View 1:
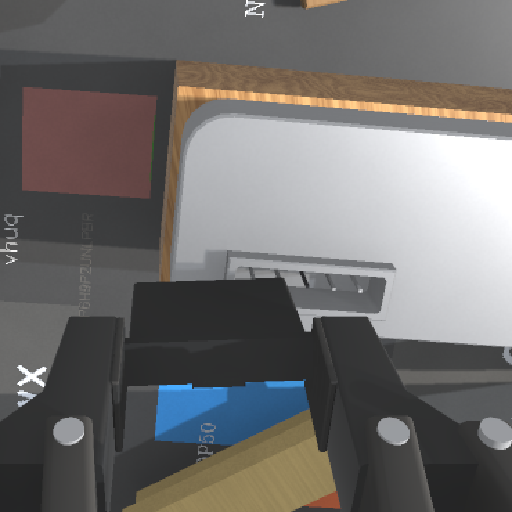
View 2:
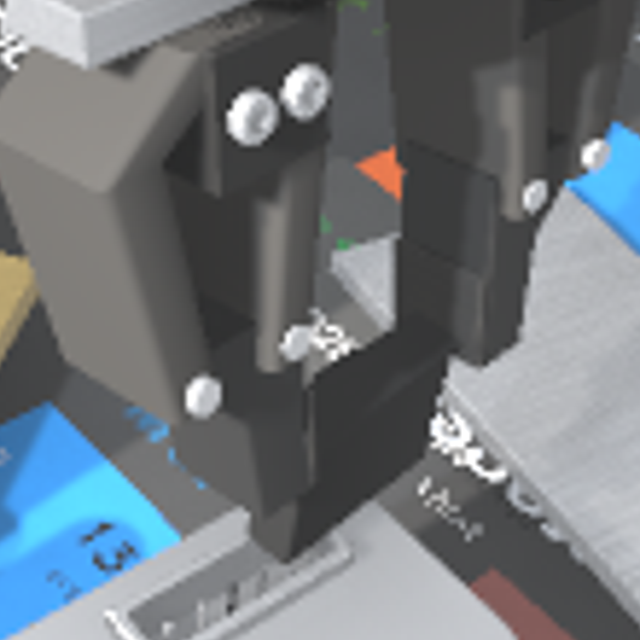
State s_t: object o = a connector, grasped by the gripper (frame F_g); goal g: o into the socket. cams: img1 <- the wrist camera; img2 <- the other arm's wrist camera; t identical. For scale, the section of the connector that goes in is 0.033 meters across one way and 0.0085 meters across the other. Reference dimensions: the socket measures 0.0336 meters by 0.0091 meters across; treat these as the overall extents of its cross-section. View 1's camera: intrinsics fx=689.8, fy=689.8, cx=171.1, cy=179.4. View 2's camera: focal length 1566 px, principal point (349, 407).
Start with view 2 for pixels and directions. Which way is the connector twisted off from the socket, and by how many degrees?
Counterclockwise, 7°
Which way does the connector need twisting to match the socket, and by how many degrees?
Clockwise, 7°
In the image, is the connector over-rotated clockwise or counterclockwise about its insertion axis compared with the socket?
counterclockwise
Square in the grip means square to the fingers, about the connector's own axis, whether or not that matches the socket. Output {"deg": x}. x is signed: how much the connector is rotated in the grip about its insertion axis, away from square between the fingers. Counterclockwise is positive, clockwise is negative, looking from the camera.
{"deg": 2}
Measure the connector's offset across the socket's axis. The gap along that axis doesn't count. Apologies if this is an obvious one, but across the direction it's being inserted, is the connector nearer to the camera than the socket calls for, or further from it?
further
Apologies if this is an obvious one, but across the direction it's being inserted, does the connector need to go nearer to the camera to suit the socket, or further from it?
nearer
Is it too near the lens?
No
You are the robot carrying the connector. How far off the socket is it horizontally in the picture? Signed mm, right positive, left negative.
+13.2 mm
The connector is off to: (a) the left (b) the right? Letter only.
b
